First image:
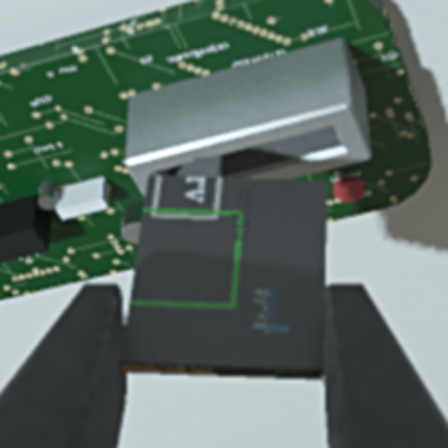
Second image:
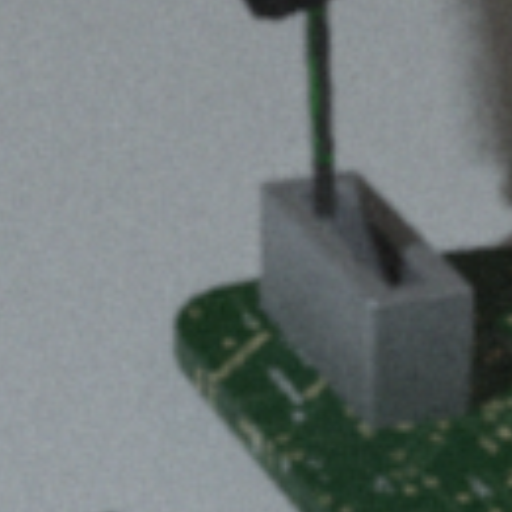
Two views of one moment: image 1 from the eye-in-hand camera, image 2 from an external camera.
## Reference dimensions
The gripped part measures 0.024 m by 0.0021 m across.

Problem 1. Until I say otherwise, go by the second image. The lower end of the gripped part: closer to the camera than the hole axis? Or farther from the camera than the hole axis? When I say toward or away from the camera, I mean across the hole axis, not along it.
closer

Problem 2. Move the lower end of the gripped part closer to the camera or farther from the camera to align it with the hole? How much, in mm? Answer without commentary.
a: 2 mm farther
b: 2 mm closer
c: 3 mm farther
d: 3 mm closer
a

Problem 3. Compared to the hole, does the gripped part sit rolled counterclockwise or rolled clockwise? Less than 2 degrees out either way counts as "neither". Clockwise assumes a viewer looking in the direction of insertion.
clockwise

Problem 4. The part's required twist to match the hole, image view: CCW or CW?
CCW

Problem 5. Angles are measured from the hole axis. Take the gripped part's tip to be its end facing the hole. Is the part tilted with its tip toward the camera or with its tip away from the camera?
It's tilted 4° with its tip away from the camera.

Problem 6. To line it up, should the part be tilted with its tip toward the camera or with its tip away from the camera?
Tilt it 4° with its tip toward the camera.
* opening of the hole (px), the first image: [248, 162]
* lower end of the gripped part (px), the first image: [238, 182]
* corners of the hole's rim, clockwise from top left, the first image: [155, 174], [333, 128], [342, 149], [167, 193]
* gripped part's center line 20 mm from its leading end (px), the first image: [228, 295]
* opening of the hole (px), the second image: [364, 233]
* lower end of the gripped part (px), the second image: [322, 164]
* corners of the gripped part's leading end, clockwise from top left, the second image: [308, 113], [328, 112], [336, 218], [315, 219]
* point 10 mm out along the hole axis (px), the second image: [365, 142]
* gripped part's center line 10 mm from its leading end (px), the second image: [318, 75]
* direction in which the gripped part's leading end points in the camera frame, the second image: [0.03, 0.89, 0.45]
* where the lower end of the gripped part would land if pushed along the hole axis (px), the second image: [321, 239]
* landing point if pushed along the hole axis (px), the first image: [237, 139]
